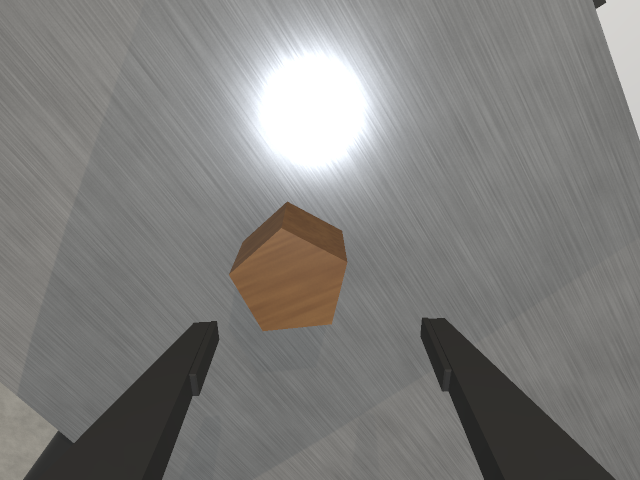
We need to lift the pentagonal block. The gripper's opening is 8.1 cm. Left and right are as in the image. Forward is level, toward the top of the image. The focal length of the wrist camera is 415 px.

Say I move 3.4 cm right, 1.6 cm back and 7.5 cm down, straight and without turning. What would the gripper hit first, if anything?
The pentagonal block

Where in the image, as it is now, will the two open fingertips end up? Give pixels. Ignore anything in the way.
(306, 277) and (445, 275)

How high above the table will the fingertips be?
1.4 cm
